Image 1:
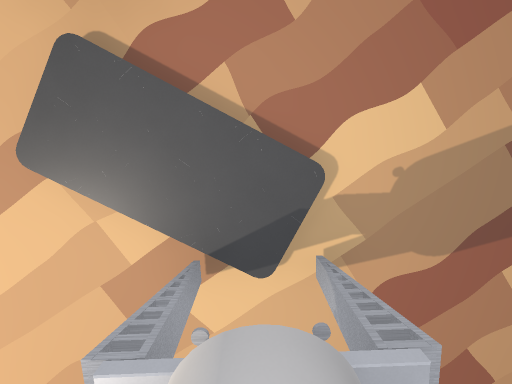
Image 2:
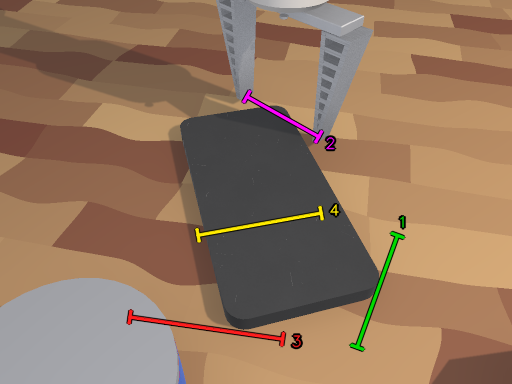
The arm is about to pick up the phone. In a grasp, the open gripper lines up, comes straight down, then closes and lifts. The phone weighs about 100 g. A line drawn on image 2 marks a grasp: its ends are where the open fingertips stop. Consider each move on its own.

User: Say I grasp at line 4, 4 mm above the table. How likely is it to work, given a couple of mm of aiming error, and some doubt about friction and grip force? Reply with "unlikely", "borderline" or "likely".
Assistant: unlikely

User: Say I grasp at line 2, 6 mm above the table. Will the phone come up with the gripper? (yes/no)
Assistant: no
